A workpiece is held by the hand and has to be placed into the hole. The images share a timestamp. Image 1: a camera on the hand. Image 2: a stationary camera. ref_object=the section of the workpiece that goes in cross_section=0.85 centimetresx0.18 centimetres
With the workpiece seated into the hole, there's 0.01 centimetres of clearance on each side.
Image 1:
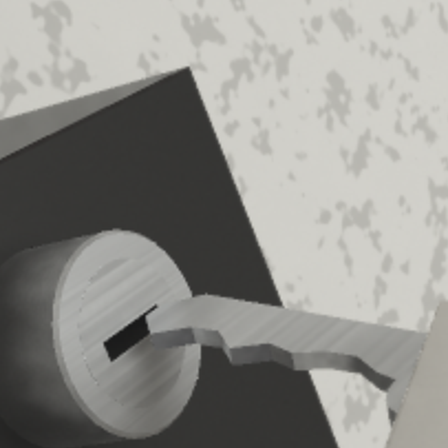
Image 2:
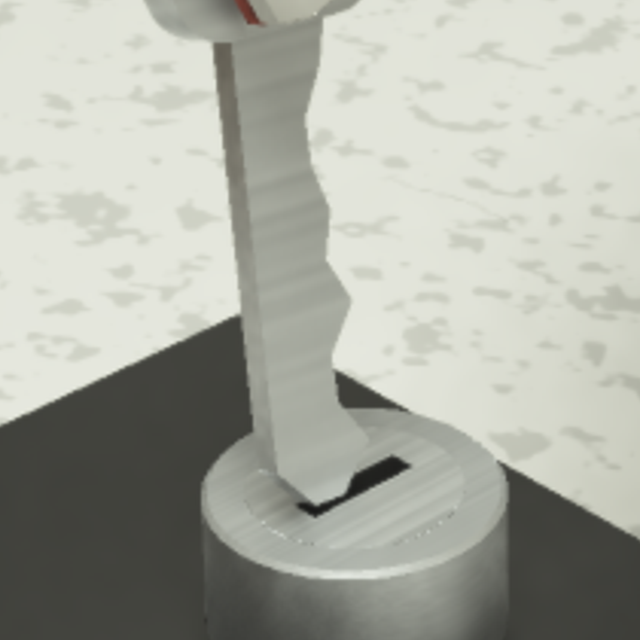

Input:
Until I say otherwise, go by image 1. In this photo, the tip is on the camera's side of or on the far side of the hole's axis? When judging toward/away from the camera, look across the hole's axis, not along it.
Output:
Far side
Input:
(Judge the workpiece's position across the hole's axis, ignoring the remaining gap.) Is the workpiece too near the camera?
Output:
No
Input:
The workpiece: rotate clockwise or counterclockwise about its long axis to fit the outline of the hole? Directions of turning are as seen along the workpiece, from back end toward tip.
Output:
Clockwise
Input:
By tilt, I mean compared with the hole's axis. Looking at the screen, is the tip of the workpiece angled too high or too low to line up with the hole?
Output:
Too high
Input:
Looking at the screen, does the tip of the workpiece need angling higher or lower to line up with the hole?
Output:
Lower
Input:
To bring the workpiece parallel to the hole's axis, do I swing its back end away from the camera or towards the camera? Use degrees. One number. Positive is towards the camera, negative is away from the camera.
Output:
-2.3
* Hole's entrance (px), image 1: (134, 332)
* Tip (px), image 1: (156, 318)
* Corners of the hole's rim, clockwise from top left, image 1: (102, 342), (156, 303), (164, 322), (110, 362)
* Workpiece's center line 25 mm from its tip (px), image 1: (366, 357)
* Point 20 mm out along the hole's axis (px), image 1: (301, 302)
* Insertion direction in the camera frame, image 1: [-0.88, 0.17, 0.45]
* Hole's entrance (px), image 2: (354, 486)
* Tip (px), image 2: (320, 497)
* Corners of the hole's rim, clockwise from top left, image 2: (293, 506), (392, 454), (414, 467), (315, 518)
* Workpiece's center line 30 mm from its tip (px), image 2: (272, 45)
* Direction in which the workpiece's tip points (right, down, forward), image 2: [0.09, 0.97, 0.21]
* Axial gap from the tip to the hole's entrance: 0.5 mm
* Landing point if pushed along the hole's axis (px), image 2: (320, 504)
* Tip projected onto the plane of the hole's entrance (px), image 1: (152, 318)
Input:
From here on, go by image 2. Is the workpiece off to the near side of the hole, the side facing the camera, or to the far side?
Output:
near
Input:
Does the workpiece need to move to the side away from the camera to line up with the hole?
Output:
Yes
